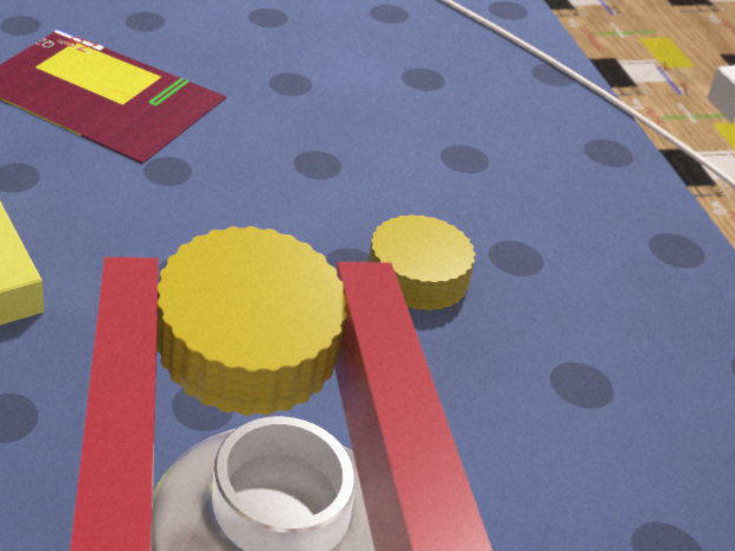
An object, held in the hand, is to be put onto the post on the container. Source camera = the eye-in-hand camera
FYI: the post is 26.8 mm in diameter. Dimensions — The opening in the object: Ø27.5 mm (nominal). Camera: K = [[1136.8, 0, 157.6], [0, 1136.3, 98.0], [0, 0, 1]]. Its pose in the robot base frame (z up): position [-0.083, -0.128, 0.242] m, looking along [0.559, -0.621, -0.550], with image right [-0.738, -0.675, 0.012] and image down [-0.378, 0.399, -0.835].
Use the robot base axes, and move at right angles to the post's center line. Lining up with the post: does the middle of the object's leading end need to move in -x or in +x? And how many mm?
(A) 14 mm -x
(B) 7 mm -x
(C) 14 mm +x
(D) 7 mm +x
B

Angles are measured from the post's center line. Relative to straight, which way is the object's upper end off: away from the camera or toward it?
Its upper end is off toward the camera.

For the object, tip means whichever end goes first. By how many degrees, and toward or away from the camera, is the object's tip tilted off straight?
5 degrees, away from the camera.

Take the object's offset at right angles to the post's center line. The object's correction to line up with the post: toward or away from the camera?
Away

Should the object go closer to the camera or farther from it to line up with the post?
Farther

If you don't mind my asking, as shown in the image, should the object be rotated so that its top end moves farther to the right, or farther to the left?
Its top end should move 2° farther to the left.

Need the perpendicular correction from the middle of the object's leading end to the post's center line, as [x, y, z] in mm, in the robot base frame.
[-6.7, -6.2, 0.0]

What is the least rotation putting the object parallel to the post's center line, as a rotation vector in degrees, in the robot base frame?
[3, 4, 0]

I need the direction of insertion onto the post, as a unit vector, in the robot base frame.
[0.00, 0.00, -1.00]

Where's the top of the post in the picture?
(284, 469)

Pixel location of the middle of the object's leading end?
(246, 338)

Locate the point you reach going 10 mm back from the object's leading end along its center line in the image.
(251, 299)

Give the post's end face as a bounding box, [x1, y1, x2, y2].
[217, 416, 353, 528]

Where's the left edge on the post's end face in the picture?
(217, 460)

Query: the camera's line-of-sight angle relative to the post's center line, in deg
39°

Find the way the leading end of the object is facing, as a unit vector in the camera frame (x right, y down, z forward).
[-0.03, 0.78, 0.62]

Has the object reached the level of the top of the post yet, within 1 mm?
no

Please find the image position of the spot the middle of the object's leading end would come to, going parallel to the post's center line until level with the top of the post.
(236, 469)

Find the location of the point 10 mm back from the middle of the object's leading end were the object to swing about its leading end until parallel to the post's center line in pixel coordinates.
(249, 296)

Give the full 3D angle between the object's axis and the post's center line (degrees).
5°
